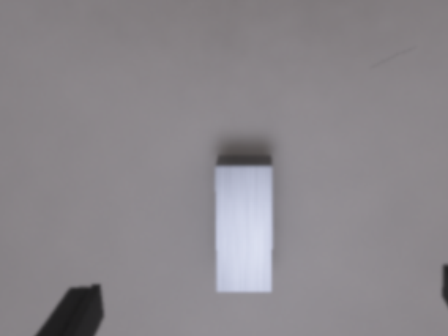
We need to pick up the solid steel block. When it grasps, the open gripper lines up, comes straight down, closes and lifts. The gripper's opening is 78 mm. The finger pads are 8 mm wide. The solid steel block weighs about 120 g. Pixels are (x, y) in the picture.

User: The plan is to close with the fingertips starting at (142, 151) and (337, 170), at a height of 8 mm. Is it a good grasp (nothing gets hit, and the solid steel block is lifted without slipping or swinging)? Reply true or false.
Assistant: true
